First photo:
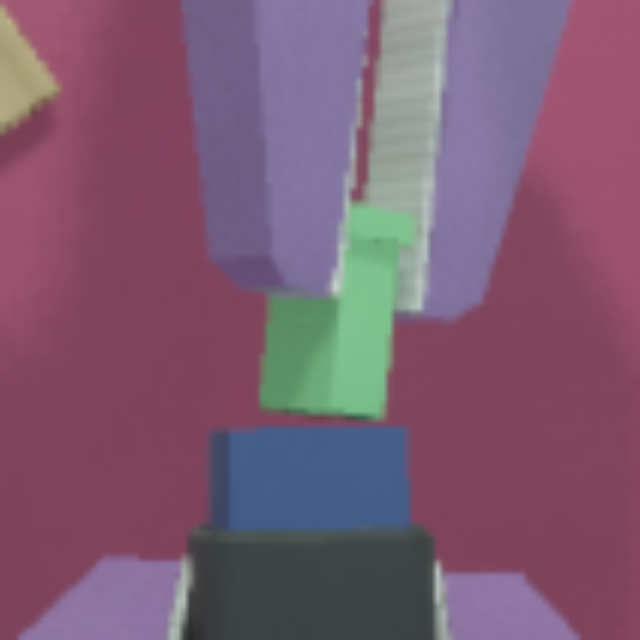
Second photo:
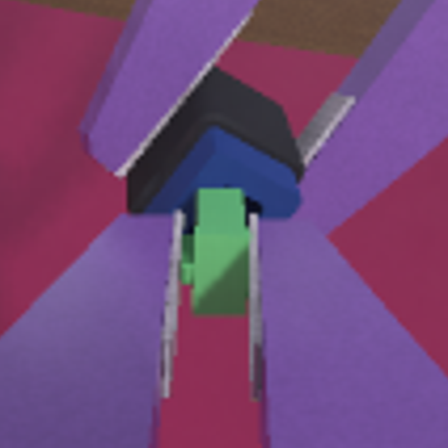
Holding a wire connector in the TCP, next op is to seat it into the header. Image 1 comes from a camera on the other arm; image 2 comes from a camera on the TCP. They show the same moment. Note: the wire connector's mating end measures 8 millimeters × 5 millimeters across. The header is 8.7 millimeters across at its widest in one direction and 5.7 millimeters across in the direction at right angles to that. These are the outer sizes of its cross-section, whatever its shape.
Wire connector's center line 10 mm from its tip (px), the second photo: [220, 258]
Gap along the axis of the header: 0.9 mm
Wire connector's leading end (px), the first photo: [320, 416]
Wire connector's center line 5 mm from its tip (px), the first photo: [326, 344]
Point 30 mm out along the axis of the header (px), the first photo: [293, 9]
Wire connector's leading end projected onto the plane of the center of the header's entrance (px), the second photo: [218, 214]

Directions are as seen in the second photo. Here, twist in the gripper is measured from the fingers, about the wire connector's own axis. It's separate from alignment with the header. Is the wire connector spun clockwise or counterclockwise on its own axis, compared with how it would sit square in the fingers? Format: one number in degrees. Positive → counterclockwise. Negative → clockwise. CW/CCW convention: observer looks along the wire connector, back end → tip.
0
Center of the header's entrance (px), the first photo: [302, 429]
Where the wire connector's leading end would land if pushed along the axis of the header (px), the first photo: [320, 429]
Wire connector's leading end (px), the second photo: [219, 218]
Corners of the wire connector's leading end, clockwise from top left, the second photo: [197, 186], [243, 187], [240, 250], [195, 249]

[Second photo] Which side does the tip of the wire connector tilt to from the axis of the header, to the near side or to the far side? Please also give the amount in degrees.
Far side, 6 deg

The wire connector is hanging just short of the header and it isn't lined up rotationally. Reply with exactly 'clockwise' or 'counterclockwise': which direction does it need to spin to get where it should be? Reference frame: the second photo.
clockwise

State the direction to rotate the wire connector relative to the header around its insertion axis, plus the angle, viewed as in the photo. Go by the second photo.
clockwise, 33°
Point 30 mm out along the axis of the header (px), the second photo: [257, 381]
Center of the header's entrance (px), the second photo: [223, 223]

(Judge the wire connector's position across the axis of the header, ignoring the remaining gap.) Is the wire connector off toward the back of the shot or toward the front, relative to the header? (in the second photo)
Toward the front

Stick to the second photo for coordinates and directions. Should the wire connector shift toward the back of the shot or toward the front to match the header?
Toward the back

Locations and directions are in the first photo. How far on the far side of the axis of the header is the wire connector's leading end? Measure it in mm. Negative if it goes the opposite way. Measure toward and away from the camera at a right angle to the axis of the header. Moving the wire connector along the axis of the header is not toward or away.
-0.5

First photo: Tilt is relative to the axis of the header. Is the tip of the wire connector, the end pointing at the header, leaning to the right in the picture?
No
